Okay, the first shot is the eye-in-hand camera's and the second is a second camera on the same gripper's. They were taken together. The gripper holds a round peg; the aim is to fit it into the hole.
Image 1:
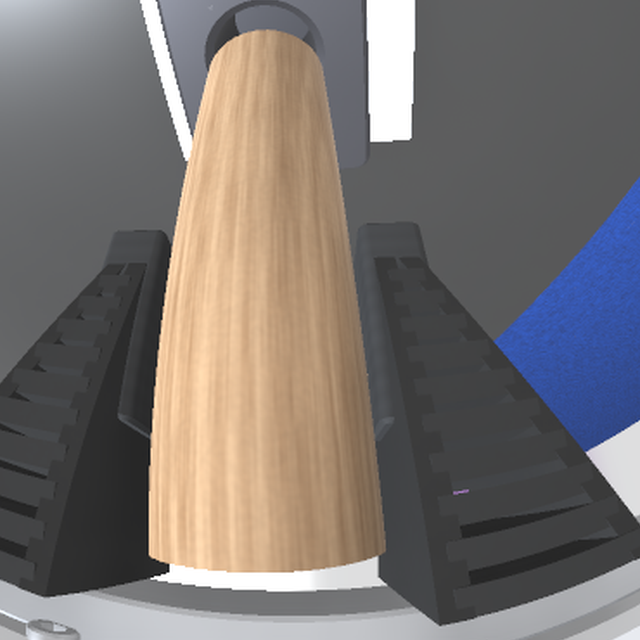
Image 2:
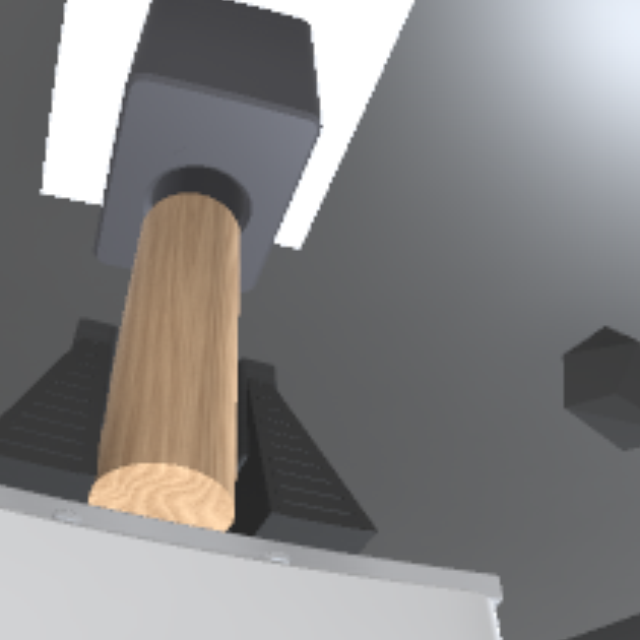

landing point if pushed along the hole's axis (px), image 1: (269, 61)
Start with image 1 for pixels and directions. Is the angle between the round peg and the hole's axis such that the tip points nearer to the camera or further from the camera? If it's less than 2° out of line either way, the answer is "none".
nearer
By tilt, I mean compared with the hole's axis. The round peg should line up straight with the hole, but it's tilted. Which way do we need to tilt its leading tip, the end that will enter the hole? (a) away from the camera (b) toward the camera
a
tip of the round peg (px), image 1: (265, 81)
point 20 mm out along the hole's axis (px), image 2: (191, 259)
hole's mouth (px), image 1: (264, 56)
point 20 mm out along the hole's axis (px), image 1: (257, 90)
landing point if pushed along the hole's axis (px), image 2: (194, 203)
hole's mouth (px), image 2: (197, 208)
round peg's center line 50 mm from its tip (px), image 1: (261, 286)
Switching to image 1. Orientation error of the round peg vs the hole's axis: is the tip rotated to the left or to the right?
left
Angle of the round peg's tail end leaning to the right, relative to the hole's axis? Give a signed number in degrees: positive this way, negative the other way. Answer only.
+4.0
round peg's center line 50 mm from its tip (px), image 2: (175, 371)
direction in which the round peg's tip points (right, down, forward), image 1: [-0.06, -0.79, 0.61]
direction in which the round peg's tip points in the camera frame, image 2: [0.04, -0.68, 0.73]
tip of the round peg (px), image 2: (190, 236)
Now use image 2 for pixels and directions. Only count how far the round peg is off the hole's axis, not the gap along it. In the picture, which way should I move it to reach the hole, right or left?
right
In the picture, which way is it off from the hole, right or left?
left
